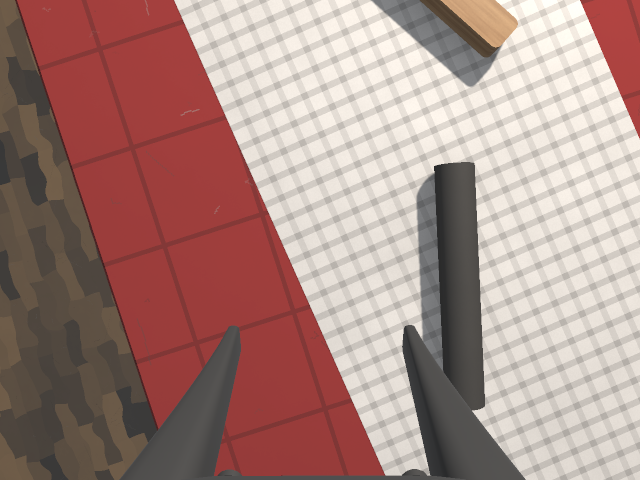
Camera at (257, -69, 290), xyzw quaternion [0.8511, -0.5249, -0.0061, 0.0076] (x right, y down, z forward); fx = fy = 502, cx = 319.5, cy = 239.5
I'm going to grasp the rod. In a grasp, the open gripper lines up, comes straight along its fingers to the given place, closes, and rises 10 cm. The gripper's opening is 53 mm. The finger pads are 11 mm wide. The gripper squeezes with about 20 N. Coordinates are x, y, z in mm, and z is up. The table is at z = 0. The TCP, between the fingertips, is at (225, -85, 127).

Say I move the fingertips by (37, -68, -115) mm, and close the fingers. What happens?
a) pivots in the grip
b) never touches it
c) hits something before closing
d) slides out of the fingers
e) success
e
